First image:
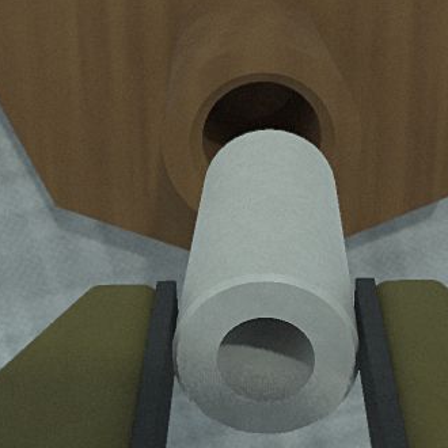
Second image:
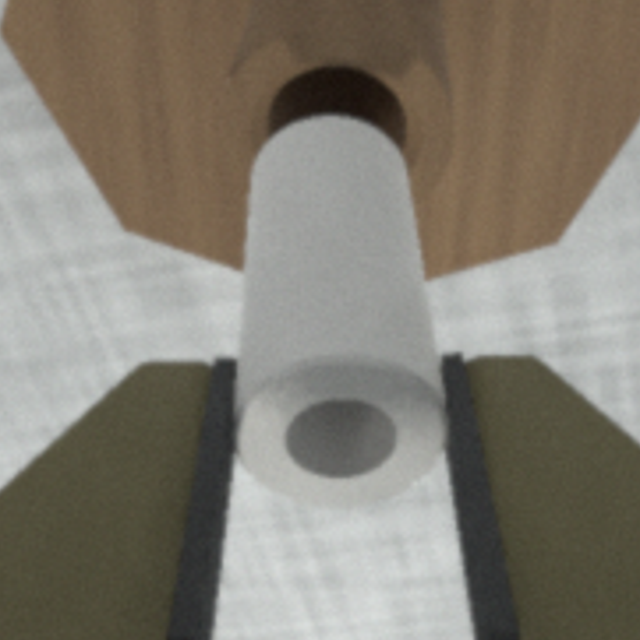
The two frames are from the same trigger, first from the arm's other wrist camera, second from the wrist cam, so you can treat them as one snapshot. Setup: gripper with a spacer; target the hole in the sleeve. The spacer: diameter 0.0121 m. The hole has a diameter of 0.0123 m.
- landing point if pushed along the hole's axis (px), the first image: (263, 153)
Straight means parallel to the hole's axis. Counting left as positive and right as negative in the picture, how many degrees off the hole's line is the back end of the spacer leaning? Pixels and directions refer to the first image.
4°
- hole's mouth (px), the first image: (262, 143)
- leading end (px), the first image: (269, 191)
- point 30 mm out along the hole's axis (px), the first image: (289, 293)
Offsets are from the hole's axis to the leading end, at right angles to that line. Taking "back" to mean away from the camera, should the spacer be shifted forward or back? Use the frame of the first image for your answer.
forward
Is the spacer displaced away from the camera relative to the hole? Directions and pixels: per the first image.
Yes
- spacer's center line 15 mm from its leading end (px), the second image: (335, 308)
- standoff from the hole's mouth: 9.6 mm
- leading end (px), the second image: (329, 184)
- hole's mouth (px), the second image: (335, 135)
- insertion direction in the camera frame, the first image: [-0.06, -0.33, 0.94]
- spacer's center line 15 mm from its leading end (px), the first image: (267, 272)
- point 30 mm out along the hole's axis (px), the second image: (312, 380)
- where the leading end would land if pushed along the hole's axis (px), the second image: (335, 123)
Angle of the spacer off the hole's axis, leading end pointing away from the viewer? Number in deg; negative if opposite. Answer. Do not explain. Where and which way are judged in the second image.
1
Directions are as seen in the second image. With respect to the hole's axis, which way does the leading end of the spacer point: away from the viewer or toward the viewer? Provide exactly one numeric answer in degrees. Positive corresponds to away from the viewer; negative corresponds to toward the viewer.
1
